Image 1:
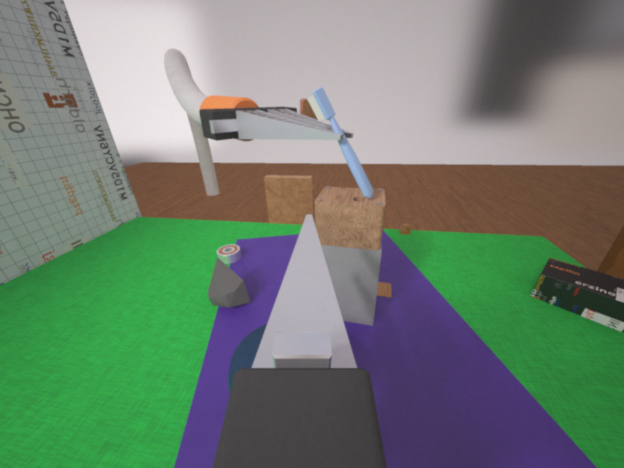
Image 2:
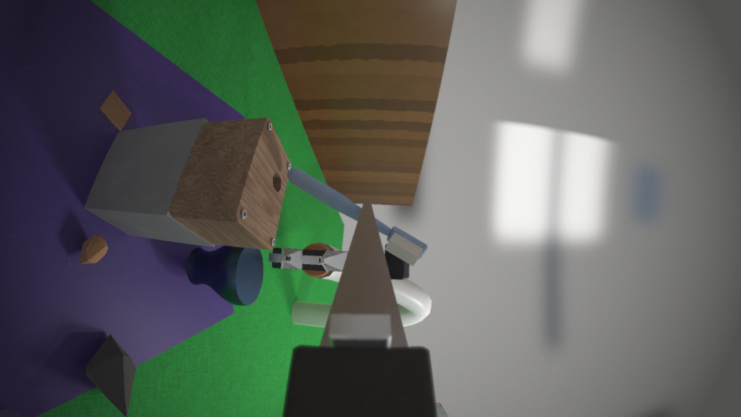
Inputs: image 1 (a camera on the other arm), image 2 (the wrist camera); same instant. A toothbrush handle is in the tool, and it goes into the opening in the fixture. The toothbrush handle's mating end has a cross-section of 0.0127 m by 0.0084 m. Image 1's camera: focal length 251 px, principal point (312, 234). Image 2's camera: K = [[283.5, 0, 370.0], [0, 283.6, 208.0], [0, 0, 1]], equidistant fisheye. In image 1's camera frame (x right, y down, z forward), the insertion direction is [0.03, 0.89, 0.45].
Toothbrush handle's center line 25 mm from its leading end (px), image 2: (316, 188)
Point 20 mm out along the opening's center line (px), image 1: (360, 180)
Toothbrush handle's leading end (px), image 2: (289, 172)
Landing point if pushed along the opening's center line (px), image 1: (369, 201)
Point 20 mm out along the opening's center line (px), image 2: (304, 182)
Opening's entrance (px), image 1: (359, 199)
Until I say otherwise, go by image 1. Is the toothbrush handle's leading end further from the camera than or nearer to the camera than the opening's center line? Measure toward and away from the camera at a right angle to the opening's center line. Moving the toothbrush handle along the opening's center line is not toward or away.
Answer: Nearer
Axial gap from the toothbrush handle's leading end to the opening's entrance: 5.4 mm
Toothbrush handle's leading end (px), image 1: (370, 196)
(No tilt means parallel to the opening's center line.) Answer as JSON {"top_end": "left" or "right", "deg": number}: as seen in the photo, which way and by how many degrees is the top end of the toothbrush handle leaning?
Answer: {"top_end": "left", "deg": 28.4}
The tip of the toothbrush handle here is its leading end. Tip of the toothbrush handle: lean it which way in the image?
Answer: Left
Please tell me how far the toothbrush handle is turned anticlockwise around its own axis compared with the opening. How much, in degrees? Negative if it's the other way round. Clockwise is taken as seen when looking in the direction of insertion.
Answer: -28.8
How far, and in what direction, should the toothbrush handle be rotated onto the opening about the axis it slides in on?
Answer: 28.8 degrees counterclockwise
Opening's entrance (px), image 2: (277, 182)
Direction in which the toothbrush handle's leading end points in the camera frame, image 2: [-0.85, -0.50, 0.19]
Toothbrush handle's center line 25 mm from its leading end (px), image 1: (359, 175)
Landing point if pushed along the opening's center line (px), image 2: (282, 172)
